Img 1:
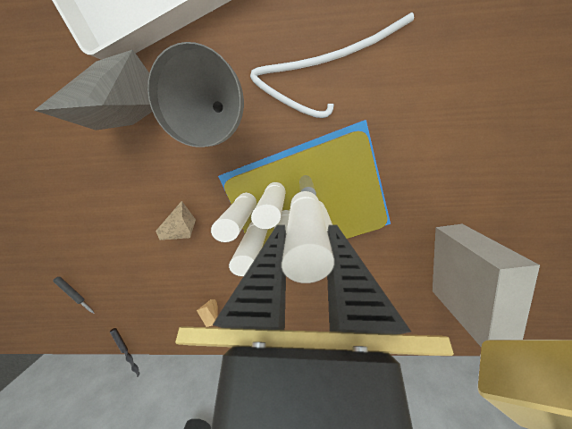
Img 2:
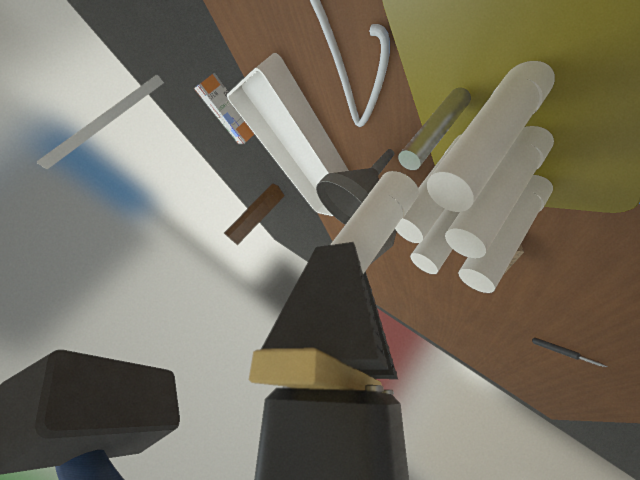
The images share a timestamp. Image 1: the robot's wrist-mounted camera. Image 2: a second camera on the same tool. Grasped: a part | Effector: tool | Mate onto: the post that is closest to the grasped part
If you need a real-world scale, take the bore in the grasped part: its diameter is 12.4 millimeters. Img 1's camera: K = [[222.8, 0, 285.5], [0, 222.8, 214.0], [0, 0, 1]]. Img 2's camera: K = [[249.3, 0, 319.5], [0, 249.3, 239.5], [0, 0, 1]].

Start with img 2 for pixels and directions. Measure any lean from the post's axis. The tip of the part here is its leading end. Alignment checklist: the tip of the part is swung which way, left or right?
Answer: left
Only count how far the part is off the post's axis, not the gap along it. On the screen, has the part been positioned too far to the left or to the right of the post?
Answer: It has been positioned too far to the right.
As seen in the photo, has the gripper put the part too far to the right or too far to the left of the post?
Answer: It has put it too far to the right.
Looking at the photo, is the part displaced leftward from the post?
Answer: No
